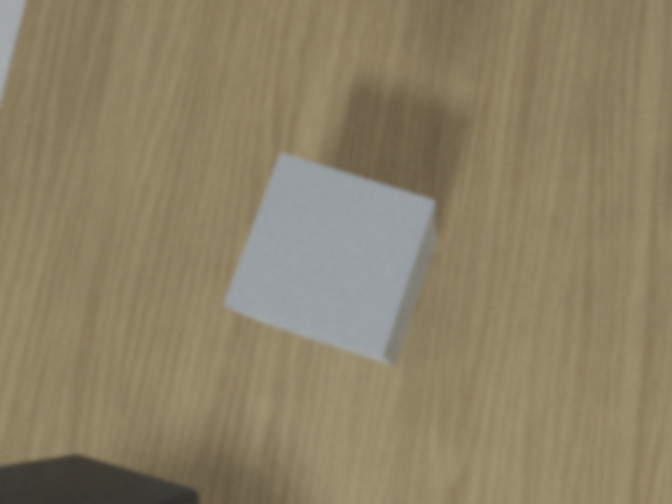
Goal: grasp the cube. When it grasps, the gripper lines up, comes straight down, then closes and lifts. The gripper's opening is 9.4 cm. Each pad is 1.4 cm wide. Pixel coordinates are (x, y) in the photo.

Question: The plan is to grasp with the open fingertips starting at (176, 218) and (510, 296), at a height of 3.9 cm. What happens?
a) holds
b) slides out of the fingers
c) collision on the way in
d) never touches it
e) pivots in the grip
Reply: a
